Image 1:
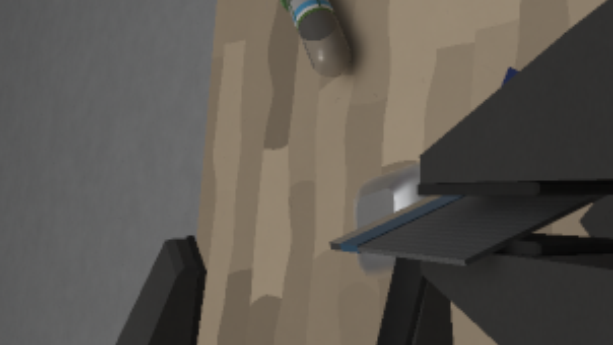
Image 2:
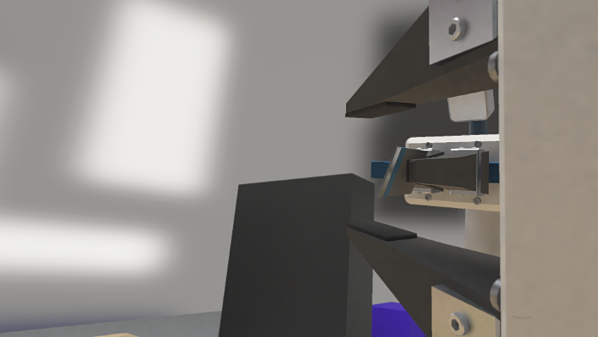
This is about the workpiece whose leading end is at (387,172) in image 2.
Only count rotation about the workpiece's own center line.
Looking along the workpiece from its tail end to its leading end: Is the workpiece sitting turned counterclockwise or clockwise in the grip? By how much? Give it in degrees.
counterclockwise, 22 degrees
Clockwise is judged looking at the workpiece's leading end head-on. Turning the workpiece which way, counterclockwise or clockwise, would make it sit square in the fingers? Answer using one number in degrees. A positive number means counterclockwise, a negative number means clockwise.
22
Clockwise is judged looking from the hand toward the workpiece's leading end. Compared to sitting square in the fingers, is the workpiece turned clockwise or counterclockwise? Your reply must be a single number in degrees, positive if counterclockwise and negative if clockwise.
22
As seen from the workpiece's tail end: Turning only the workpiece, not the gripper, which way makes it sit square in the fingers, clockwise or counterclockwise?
clockwise
